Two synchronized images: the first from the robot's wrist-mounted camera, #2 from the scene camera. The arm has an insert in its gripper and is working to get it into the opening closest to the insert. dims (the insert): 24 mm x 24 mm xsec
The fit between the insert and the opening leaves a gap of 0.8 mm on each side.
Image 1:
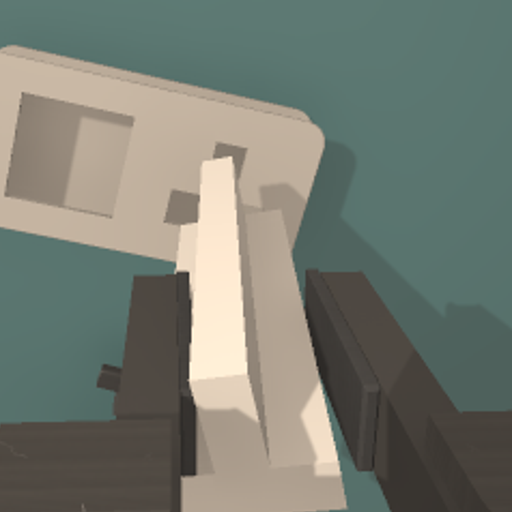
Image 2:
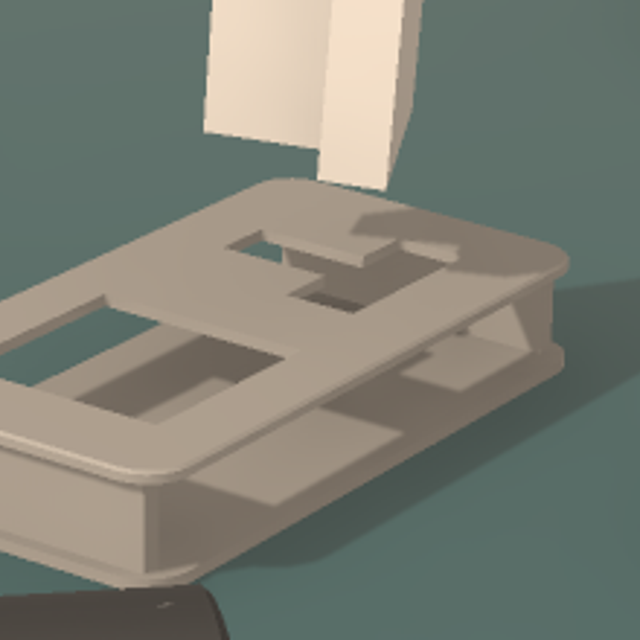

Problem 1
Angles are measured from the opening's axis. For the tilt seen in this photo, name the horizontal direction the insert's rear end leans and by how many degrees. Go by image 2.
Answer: Right, 3.5°
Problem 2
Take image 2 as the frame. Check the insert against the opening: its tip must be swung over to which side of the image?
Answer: Right
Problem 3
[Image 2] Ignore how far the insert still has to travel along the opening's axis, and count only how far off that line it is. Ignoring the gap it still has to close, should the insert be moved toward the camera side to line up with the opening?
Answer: Yes
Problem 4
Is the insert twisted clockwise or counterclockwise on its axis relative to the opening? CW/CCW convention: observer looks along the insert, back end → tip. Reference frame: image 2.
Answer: Counterclockwise
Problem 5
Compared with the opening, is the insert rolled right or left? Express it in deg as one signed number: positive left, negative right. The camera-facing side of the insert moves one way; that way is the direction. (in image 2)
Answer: -26.0
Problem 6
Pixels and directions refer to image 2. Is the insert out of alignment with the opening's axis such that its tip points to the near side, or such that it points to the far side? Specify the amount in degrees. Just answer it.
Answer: 6.4° to the far side
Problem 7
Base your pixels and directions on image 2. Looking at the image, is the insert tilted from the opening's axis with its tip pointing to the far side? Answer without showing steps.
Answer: Yes
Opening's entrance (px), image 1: (220, 189)
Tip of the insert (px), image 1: (227, 204)
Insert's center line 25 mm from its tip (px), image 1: (230, 272)
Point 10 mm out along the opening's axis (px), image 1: (224, 205)
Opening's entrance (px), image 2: (325, 261)
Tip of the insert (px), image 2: (303, 134)
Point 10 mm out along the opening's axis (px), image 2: (327, 185)
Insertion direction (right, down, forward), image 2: [-0.07, 0.88, 0.48]
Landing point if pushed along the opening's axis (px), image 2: (301, 257)
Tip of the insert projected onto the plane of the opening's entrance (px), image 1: (220, 178)
